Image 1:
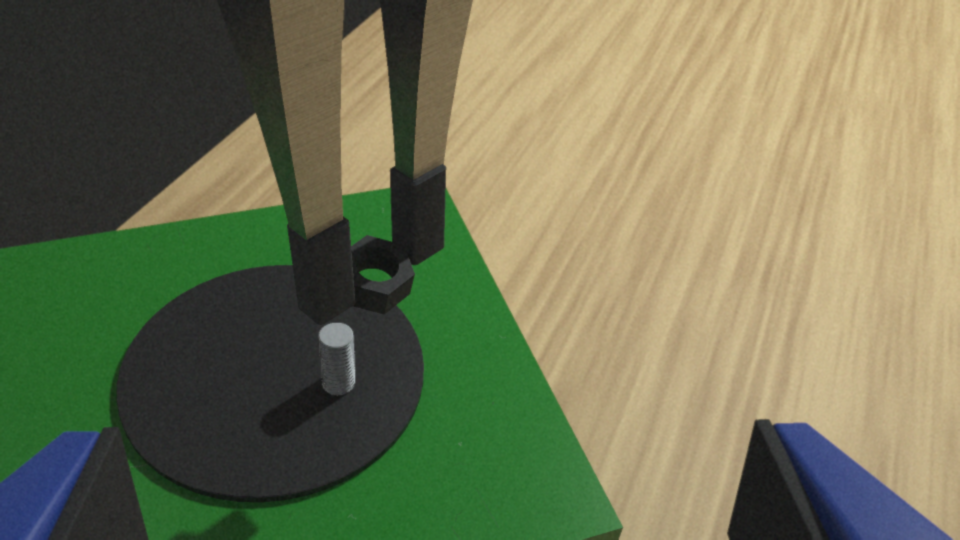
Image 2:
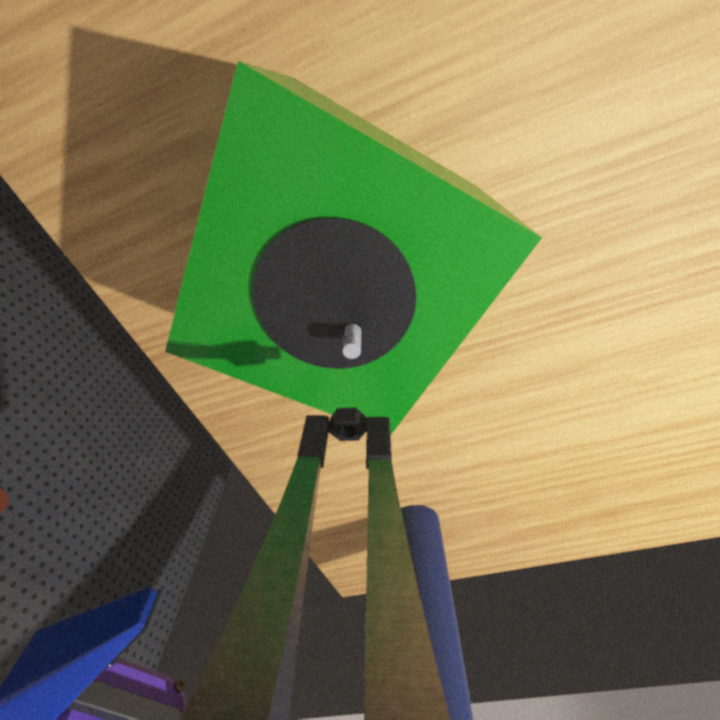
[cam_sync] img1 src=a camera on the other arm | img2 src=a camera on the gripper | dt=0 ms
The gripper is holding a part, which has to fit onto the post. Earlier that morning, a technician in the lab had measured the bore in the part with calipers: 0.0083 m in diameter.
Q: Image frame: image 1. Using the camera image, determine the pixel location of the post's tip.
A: x=335, y=334

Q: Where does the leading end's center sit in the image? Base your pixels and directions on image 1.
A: x=373, y=285

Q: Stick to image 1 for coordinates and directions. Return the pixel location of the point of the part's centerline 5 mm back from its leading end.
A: x=376, y=269

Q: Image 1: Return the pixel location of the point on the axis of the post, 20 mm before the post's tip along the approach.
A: x=332, y=270

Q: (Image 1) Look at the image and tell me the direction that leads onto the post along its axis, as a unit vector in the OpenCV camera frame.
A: [-0.07, 0.72, 0.69]

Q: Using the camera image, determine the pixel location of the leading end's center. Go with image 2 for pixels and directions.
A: x=348, y=417

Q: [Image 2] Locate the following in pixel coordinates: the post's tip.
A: x=351, y=351

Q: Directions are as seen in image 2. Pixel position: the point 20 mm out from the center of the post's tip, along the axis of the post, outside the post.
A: x=349, y=379

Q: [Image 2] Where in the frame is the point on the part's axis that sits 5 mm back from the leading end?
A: x=347, y=427

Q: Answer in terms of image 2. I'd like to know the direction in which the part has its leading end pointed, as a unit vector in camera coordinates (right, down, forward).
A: [0.02, -0.71, 0.71]

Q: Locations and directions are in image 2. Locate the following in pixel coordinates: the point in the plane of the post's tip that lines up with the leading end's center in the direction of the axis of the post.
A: x=350, y=377

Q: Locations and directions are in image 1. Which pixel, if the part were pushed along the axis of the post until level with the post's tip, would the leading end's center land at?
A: x=374, y=370

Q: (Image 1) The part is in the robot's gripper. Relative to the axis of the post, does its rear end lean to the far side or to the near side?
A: near side

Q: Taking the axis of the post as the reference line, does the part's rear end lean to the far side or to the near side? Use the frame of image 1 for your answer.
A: near side

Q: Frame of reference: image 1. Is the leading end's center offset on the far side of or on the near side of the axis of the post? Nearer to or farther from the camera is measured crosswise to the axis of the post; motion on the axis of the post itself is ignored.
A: near side

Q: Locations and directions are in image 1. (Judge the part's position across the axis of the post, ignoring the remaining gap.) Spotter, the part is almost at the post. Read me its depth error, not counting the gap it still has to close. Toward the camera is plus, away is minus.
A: +11 mm

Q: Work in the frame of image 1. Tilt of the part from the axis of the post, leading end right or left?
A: left

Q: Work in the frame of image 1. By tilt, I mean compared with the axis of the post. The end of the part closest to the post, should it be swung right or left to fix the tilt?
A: It should be swung right.

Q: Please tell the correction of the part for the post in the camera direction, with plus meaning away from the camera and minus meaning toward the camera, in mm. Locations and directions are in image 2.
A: -14 mm

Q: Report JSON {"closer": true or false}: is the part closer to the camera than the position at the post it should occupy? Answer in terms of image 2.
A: {"closer": false}

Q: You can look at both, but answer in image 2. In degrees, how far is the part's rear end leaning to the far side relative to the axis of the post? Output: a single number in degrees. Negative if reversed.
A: 11

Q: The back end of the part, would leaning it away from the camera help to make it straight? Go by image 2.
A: No
